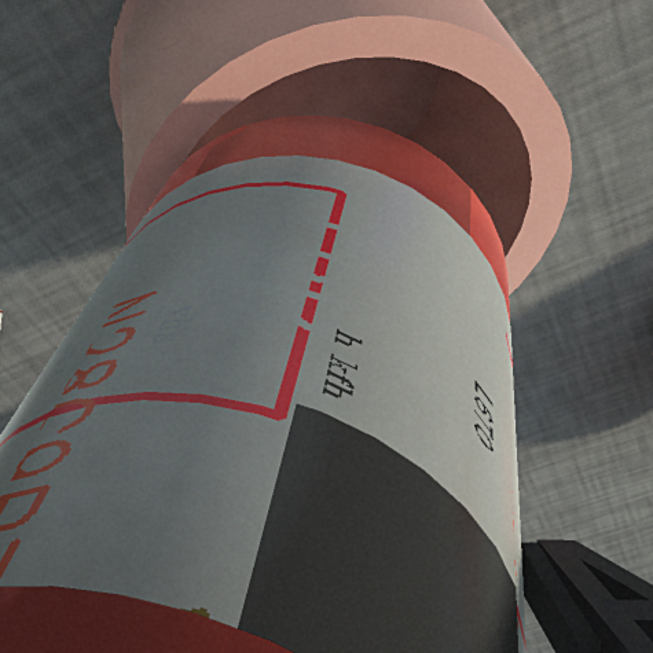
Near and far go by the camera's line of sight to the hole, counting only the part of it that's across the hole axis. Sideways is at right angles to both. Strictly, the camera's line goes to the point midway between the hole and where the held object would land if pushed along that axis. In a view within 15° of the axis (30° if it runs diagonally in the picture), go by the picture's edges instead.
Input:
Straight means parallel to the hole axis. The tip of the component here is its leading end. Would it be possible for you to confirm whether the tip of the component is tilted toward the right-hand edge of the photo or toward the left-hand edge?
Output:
It is tilted toward the right-hand edge.
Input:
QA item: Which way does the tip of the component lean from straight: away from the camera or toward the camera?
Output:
The tip leans 15° away from the camera.
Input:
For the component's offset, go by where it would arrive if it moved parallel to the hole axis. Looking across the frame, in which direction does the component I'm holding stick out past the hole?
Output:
To the left.
